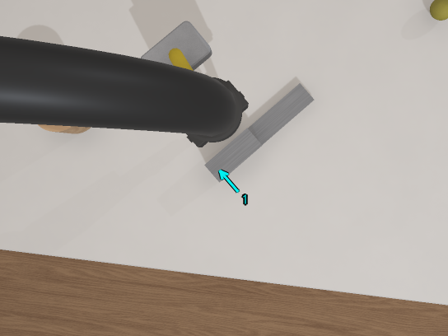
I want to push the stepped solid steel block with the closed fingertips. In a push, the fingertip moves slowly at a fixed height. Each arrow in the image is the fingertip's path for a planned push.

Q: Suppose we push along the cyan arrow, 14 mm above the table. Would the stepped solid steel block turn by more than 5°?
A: Yes
